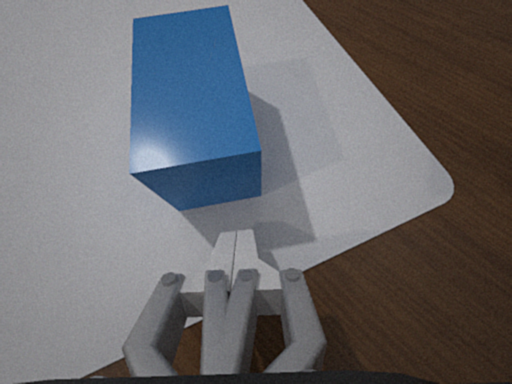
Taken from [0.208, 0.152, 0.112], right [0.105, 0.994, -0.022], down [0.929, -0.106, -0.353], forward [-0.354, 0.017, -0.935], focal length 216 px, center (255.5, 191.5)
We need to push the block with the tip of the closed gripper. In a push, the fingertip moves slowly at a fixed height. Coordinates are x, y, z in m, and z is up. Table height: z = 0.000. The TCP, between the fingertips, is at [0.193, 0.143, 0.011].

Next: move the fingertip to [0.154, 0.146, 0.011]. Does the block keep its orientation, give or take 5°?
No

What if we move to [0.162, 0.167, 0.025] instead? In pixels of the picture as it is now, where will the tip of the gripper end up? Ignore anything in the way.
[284, 162]

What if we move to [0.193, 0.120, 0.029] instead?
[174, 241]

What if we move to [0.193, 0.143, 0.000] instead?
[240, 244]

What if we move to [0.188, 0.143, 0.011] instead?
[237, 230]
